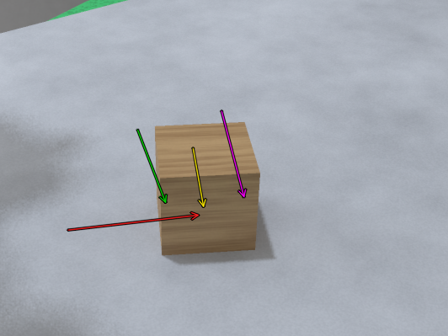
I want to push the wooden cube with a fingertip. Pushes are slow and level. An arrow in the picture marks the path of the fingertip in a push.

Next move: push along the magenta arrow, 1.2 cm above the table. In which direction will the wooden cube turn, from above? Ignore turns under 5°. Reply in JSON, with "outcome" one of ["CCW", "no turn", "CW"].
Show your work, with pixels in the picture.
The push goes from (221, 111) to (243, 196).
In the picture, it goes mostly down.
The center of mass is at (204, 187). Projected to the push's height, it's at (204, 197).
The push's line passes right of the center of mass.
Pushing down, right of the center of mass, turns it clockwise.
Answer: {"outcome": "CW"}
